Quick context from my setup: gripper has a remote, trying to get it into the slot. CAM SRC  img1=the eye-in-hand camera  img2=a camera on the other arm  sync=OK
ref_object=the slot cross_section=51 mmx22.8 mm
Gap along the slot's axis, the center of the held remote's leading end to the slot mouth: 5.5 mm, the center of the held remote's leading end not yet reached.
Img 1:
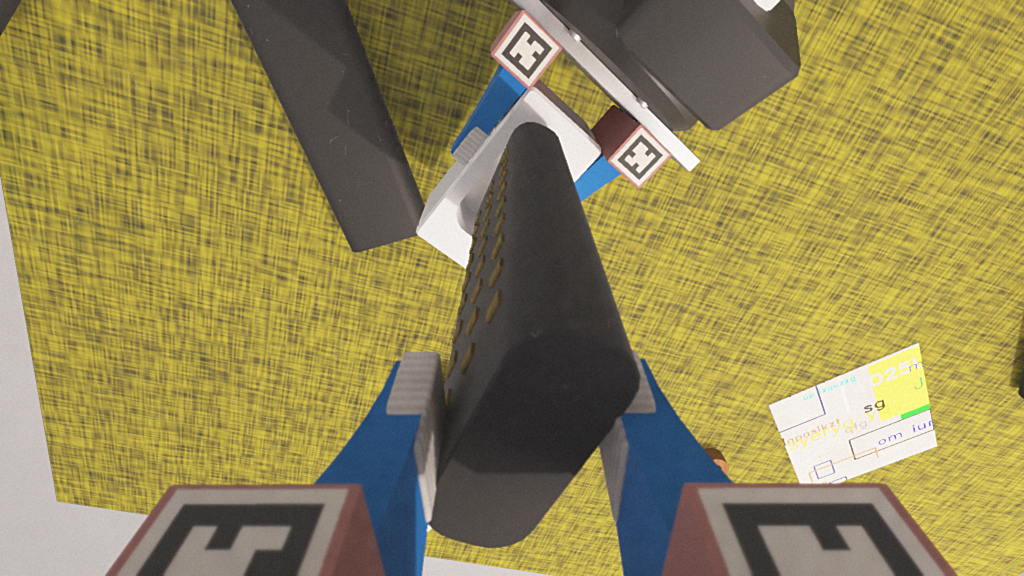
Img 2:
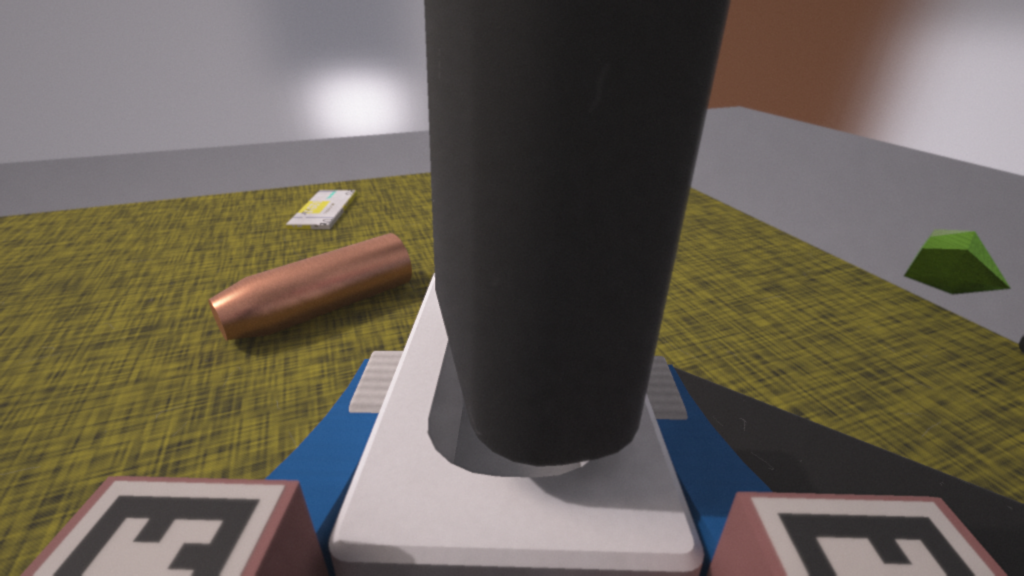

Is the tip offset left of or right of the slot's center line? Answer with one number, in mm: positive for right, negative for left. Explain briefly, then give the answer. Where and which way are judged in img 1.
Tip at (517, 184), slot at (507, 189)
Gap along the axis ≈ 5.5 mm
Pushed straight in, it lands at (516, 179)
Its miss has a component of 9.1 px right
Scale that way ≈ 2.54 px/mm
Offset = 9.1 / 2.54 = 3.6 mm
=> 3.6
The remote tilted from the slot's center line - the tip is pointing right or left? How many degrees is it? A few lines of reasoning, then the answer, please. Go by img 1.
Tip at (517, 184)
50 mm back along its center line: (517, 237)
If it were straight, that would be at (519, 242)
The difference has a component of 1.9 px left
At about 3.39 px/mm, that's 1.9 / 3.39 = 0.6 mm
Its tail end leans asin(0.6 / 50) = 1° that way, so its tip points right
=> right, 1 degree
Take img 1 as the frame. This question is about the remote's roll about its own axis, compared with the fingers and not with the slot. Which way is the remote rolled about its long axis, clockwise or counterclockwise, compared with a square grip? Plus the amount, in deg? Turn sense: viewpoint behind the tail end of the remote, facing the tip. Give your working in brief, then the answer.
Across its tip, its midline runs from (494, 174) to (538, 194)
Square in the fingers, that would run from (492, 185) to (541, 184)
So it's rolled about 25° clockwise
=> clockwise, 25 degrees
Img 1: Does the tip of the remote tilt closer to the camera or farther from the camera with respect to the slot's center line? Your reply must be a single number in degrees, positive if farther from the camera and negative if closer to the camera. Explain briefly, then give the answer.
If it were straight, the remote would be seen about 20° from end-on
It's seen about 18° from end-on
Its tail end leans 20 - 18 = 2° closer to the camera, so its tip points farther from the camera
=> 2
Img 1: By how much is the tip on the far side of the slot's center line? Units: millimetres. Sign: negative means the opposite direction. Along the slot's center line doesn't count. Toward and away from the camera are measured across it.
-4.0
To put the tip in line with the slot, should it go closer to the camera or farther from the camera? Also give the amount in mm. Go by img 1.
farther, 4.0 mm
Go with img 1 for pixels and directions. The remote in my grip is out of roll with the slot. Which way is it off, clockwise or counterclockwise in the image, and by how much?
Counterclockwise, by 16°.
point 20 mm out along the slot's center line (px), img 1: (507, 209)
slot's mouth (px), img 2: (517, 350)
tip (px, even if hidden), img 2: (517, 338)
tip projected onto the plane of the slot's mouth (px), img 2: (516, 370)
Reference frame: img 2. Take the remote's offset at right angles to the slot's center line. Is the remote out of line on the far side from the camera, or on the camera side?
On the camera side, 5.3 mm.
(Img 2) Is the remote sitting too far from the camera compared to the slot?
No
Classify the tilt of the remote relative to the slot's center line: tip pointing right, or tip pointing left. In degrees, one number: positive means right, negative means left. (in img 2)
-2
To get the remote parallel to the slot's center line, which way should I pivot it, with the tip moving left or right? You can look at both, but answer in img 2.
right
